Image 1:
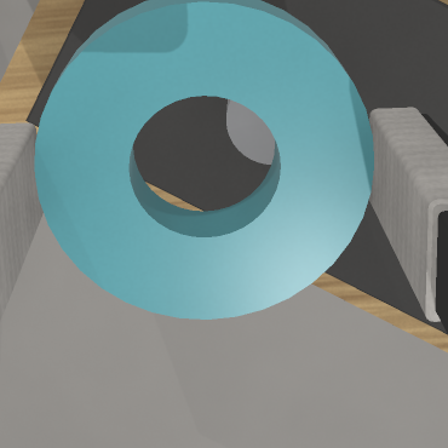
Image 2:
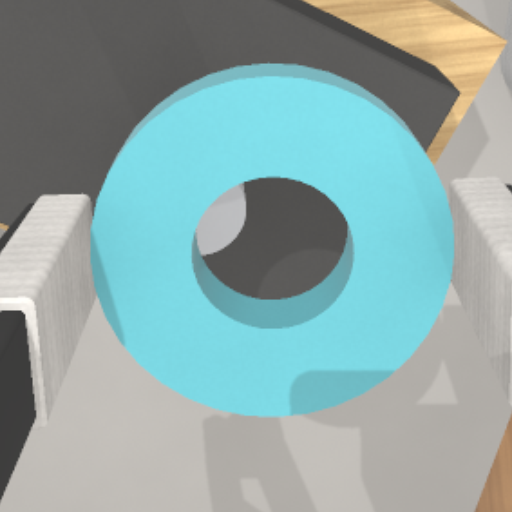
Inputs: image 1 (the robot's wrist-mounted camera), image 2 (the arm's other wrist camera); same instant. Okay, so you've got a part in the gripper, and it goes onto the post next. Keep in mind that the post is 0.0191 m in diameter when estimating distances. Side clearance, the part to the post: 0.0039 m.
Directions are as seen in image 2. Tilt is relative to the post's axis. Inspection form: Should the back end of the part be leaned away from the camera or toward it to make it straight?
The back end should be leaned 4° away from the camera.
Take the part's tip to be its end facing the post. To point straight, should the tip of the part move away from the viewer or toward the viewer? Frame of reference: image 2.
toward
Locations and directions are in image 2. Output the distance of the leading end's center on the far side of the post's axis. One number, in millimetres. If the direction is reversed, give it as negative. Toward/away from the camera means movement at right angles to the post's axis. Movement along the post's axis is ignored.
-0.8
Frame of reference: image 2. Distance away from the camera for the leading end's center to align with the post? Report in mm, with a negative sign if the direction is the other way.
0.8
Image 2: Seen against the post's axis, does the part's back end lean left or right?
left
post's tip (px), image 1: (272, 120)
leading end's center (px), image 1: (204, 145)
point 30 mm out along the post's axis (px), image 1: (278, 171)
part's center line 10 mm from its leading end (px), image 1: (204, 167)
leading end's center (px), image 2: (271, 229)
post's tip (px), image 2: (196, 210)
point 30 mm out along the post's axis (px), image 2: (196, 294)
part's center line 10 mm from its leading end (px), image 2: (272, 253)
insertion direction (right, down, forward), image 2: [-0.08, -0.28, 0.96]
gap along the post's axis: 12.3 mm
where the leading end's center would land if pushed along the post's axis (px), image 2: (266, 200)
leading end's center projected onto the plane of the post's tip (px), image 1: (207, 126)
